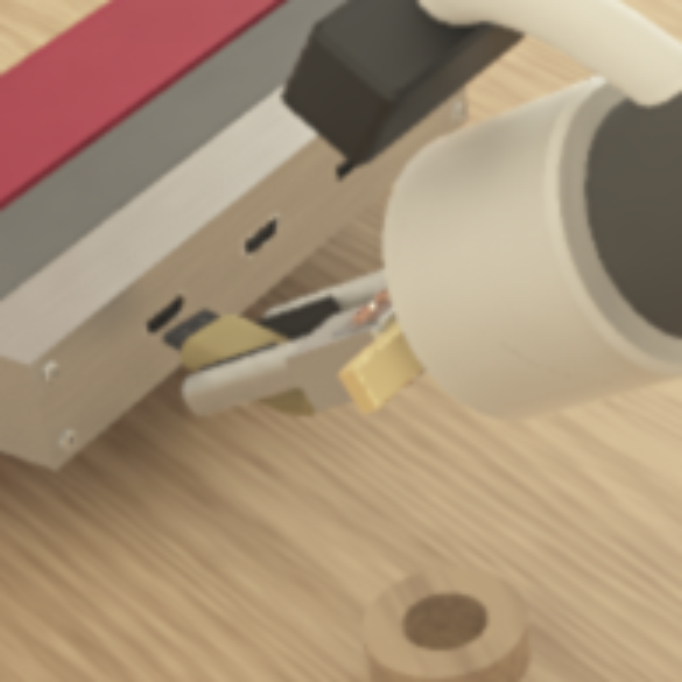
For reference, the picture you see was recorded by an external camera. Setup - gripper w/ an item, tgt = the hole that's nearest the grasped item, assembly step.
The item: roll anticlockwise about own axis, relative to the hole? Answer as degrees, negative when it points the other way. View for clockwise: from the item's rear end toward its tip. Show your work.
Across its tip, its midline runs from (162, 341) to (205, 315)
Matched to the hole, that would run from (162, 342) to (204, 315)
So it's rolled about 1° clockwise
Final answer: -1

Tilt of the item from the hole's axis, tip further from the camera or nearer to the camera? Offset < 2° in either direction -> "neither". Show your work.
Tip at (184, 328)
10 mm back along its center line: (211, 341)
If it were straight, that would be at (216, 338)
The difference has a component of 2.9 px nearer to the camera
At about 2.43 px/mm, that's 2.9 / 2.43 = 1.2 mm
Its rear end leans asin(1.2 / 10) = 7° that way, so its tip points further from the camera
Final answer: further

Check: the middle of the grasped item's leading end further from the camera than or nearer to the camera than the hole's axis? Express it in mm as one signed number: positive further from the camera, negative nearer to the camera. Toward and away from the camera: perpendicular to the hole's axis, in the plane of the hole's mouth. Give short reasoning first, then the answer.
Tip at (184, 328), hole at (165, 316)
Gap along the axis ≈ 10.7 mm
Pushed straight in, it lands at (150, 318)
Its miss has a component of 13.9 px nearer to the camera
Scale that way ≈ 2.46 px/mm
Offset = 13.9 / 2.46 = 5.7 mm
Final answer: -5.7
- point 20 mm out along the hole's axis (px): (228, 335)
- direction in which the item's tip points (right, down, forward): [-0.75, -0.34, 0.56]
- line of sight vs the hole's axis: 53°
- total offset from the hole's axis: 5.9 mm
